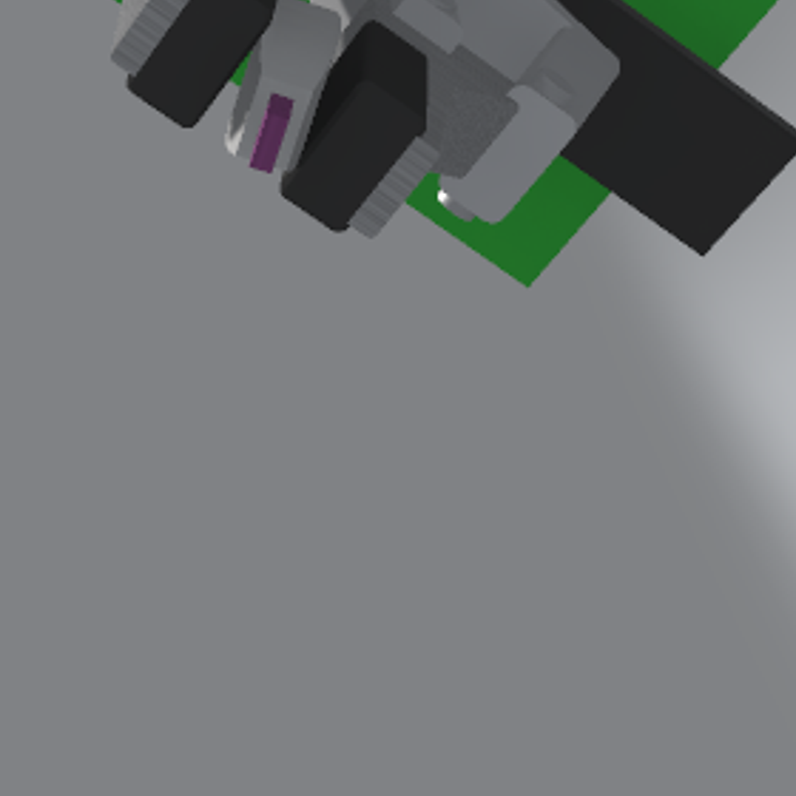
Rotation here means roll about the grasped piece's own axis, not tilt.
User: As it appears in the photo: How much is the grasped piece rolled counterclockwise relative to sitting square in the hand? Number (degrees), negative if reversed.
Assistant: 18
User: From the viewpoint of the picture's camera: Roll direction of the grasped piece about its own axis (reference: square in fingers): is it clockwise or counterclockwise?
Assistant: counterclockwise
